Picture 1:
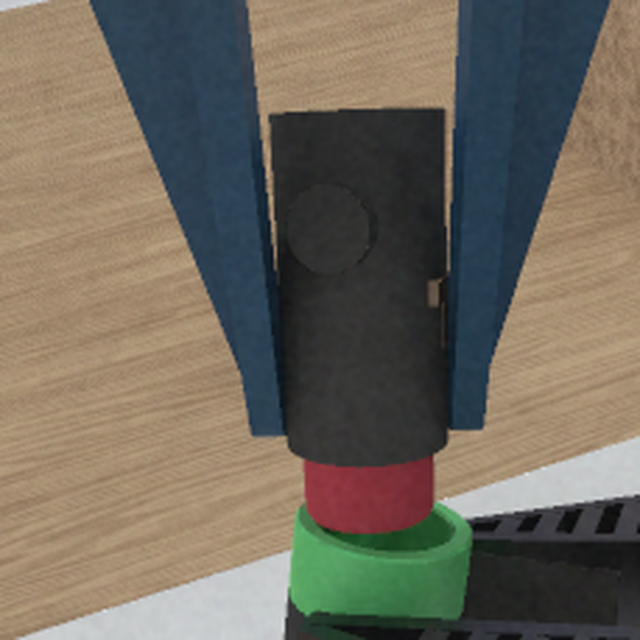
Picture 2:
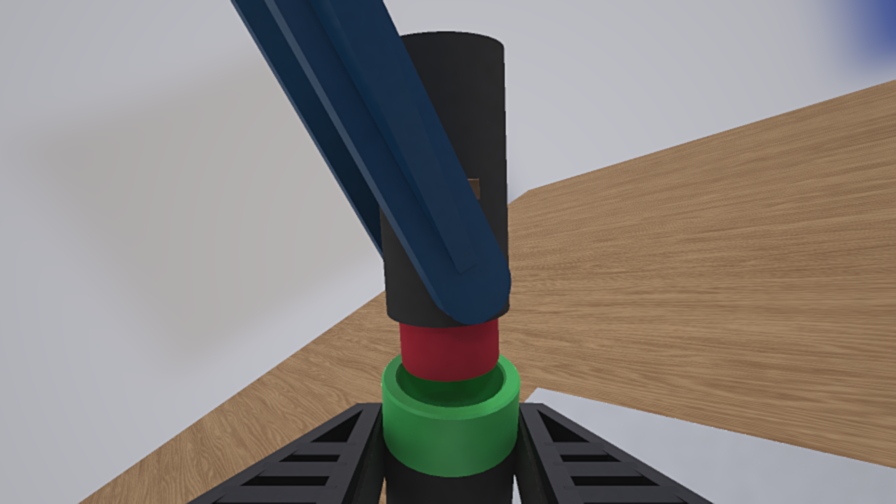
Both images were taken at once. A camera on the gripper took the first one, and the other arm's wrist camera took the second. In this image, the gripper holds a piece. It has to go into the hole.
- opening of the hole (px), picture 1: (384, 520)
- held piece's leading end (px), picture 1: (370, 508)
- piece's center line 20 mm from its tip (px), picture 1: (365, 356)
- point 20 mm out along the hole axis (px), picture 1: (401, 368)
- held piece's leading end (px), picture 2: (450, 360)
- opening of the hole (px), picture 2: (451, 373)
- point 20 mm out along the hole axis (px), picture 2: (452, 257)
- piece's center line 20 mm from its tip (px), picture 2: (445, 243)
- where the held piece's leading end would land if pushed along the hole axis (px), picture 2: (450, 366)
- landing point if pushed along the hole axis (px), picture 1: (369, 517)
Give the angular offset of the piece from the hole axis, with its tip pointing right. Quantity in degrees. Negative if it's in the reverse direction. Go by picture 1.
+8
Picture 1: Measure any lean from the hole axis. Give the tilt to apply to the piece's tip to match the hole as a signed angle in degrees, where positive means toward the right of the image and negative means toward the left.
-8°
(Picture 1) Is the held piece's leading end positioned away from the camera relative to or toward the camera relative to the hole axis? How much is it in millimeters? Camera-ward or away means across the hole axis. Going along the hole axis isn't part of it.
1 mm away
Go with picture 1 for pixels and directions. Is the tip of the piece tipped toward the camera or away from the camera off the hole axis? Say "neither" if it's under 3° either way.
neither
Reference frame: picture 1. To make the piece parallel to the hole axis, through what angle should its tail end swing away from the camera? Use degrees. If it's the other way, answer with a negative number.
+1
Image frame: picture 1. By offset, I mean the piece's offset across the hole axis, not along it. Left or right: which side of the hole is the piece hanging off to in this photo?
left
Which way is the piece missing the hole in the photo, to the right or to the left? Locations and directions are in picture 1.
It's missing it to the left.
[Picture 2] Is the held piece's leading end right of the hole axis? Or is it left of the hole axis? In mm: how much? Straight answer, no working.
0 mm
